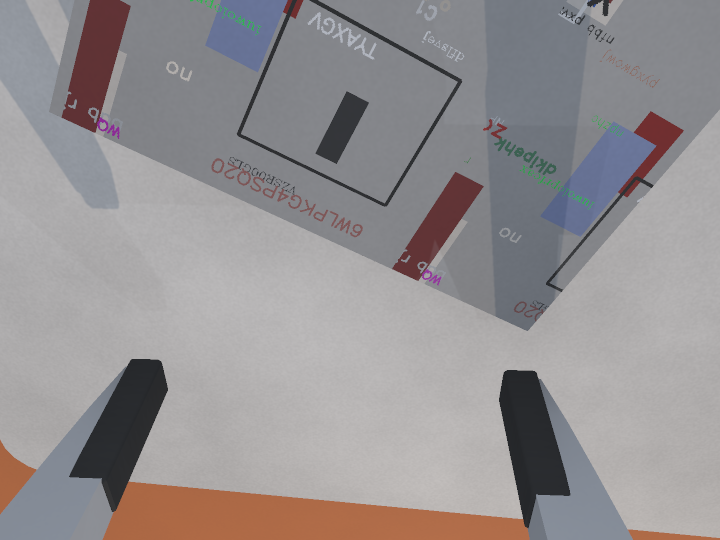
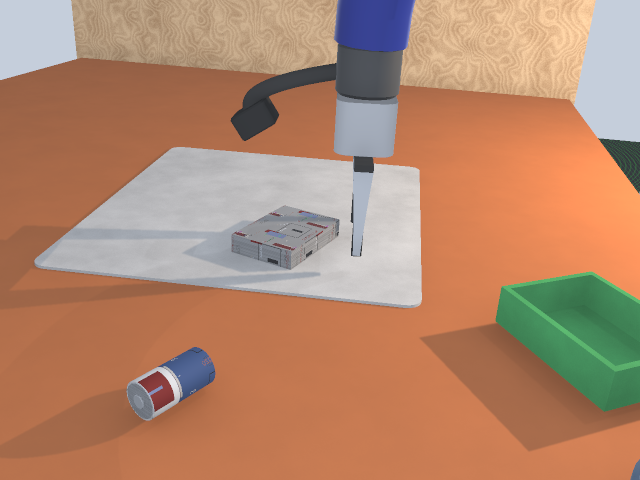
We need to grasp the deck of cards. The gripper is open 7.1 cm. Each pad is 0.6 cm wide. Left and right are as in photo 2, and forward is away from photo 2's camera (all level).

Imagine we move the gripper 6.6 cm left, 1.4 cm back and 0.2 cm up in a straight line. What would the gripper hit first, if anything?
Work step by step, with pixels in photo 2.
Path of the gripper's tip: (355, 237) to (285, 238)
Height above the table: 1.7 cm to 1.8 cm
After 1.2 cm, a finger hits the deck of cards at (339, 220).
Answer: The deck of cards
